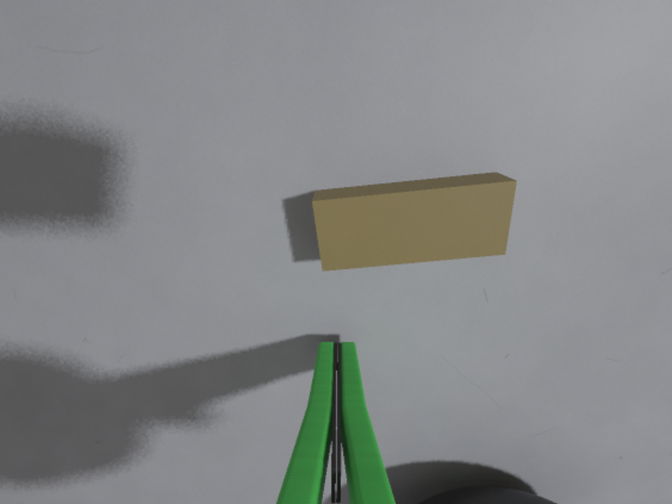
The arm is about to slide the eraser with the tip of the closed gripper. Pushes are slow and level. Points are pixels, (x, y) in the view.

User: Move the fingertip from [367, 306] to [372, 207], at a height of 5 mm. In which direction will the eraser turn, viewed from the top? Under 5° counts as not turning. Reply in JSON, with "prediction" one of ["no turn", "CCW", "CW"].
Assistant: {"prediction": "CW"}
